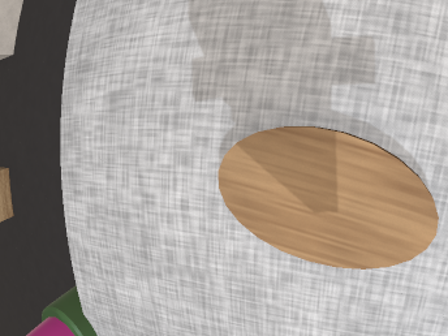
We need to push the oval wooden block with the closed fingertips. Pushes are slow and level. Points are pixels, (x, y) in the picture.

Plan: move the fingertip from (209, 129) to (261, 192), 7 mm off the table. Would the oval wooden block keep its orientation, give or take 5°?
No.

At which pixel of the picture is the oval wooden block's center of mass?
(325, 197)

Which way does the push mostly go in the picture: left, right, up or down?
down
